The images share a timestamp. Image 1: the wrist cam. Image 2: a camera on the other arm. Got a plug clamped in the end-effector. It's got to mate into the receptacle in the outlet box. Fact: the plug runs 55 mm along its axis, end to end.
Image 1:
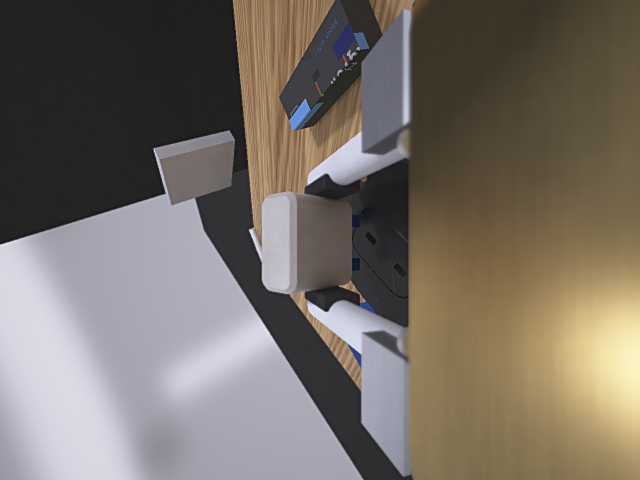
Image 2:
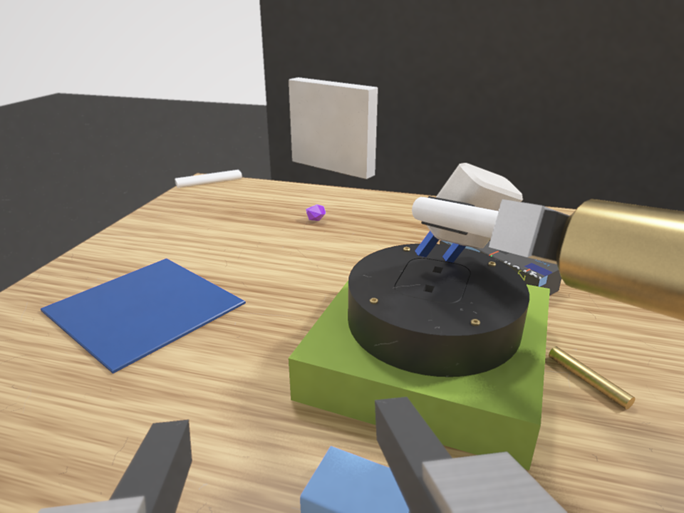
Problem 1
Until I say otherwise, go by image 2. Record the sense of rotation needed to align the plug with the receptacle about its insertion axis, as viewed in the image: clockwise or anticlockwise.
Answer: anticlockwise
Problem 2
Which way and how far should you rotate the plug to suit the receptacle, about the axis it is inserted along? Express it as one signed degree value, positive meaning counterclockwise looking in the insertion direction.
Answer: +43°
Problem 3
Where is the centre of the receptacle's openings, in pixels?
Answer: (433, 278)
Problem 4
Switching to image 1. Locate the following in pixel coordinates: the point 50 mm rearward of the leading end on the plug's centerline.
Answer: (284, 242)
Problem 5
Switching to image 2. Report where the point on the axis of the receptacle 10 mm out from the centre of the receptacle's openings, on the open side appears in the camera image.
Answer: (435, 262)
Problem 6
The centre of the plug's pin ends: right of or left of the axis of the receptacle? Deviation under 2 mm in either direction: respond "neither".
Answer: neither
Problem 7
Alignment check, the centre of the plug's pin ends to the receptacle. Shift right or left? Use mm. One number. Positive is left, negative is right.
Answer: -0.8
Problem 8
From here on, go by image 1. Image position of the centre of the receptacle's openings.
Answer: (385, 253)
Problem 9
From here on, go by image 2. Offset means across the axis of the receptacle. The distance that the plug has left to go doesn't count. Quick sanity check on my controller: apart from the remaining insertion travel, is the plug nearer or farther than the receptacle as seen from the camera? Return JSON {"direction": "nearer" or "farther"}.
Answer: {"direction": "farther"}
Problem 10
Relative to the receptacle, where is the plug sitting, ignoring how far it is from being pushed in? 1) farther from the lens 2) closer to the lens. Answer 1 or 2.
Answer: 1
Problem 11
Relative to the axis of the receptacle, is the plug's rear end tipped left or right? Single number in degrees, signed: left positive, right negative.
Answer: -29
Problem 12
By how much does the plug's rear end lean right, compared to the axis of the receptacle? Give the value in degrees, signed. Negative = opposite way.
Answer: 29
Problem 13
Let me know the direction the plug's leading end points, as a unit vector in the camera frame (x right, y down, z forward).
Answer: [-0.48, 0.74, 0.48]
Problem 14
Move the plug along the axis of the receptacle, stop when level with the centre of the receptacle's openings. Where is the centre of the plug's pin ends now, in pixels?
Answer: (433, 266)
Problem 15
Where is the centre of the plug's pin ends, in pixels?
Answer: (434, 257)
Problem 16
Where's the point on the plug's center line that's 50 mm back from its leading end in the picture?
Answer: (488, 186)
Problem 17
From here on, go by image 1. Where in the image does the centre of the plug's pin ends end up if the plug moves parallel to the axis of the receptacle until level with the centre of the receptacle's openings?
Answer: (365, 238)
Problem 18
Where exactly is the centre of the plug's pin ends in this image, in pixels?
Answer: (357, 242)
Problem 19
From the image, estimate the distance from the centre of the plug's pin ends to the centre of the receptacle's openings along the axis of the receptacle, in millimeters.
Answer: 5.9 mm
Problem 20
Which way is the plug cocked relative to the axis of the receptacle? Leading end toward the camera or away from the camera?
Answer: away
